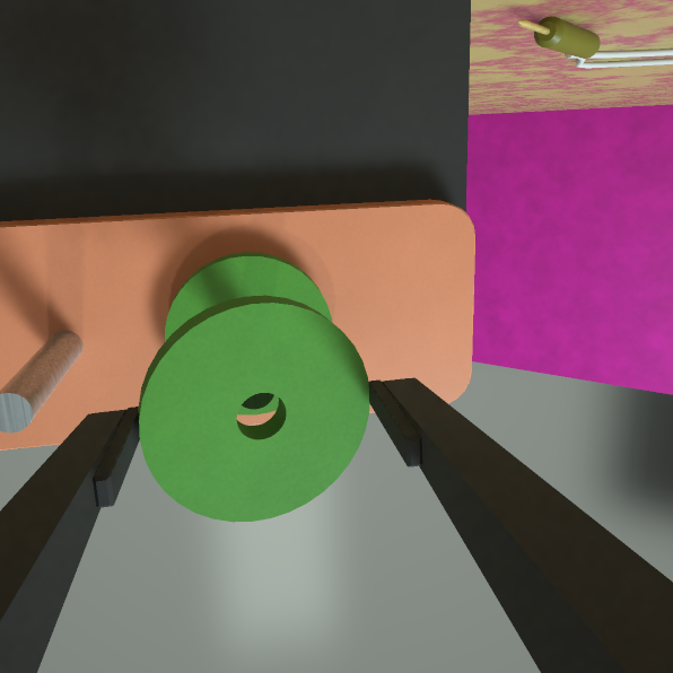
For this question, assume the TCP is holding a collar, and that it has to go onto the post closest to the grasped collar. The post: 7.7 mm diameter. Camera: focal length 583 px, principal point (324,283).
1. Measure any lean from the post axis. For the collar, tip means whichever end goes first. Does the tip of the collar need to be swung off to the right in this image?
Yes.

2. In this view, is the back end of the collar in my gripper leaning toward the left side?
No
